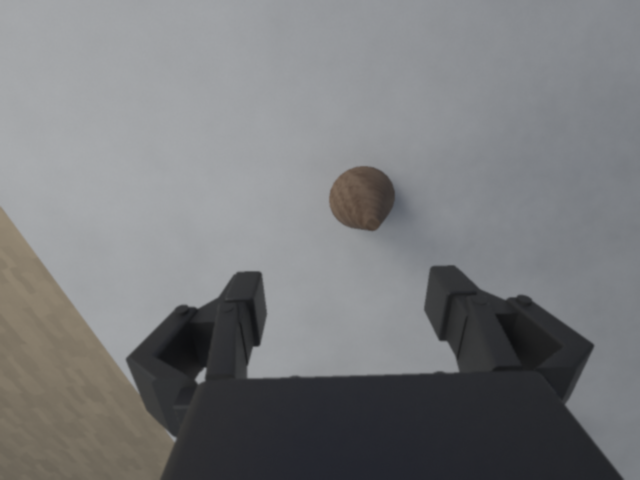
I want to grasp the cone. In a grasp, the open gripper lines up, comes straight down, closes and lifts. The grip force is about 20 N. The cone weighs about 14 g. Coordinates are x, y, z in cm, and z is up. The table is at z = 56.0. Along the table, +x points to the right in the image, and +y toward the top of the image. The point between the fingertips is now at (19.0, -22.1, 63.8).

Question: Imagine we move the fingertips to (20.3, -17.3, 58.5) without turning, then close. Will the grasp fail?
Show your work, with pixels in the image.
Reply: Open fingertips: (299, 156) and (432, 151)
Their height above the table: 2.5 cm
Way in: clear.
Between the pads: nothing. They close 1.1 cm to the side of it.
Answer: Yes

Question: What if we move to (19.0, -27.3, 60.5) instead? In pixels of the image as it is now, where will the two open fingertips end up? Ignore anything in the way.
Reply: (279, 332) and (395, 329)
